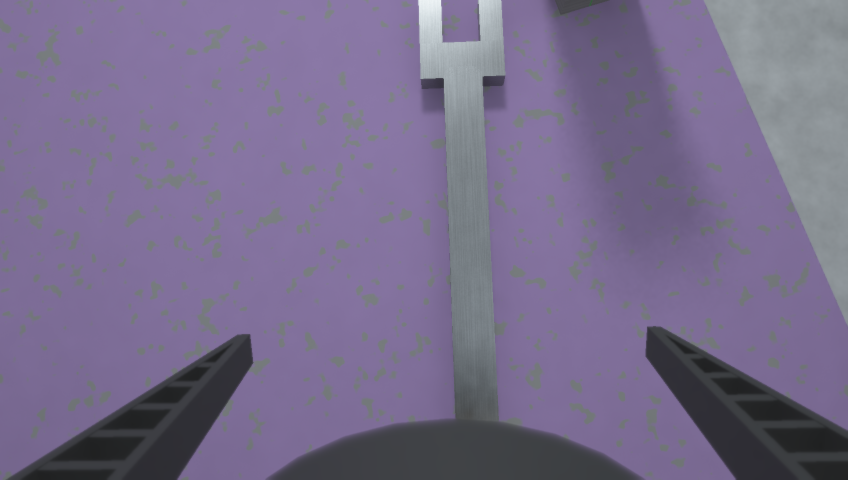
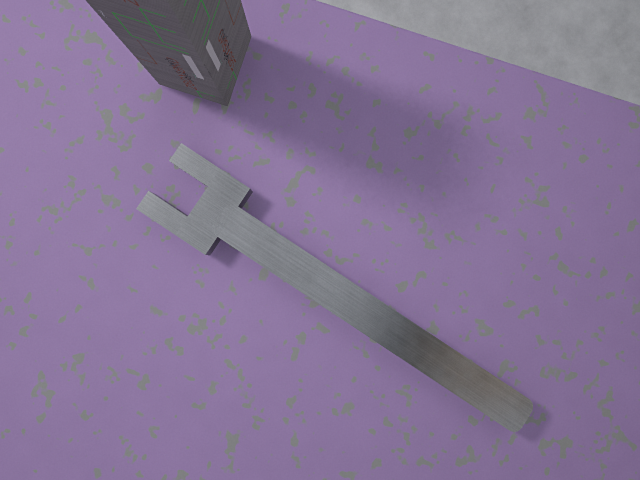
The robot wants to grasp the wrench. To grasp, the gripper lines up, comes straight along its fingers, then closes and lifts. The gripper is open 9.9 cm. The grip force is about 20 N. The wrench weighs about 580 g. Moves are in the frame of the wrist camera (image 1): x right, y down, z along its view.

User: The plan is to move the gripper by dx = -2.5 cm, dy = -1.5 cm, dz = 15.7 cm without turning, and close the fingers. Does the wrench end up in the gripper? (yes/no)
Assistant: no

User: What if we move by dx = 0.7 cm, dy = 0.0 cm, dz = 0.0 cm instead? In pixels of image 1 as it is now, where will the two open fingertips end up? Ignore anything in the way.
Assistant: (279, 348) and (674, 341)

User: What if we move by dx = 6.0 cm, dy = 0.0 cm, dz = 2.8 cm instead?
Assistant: (478, 331) and (812, 324)
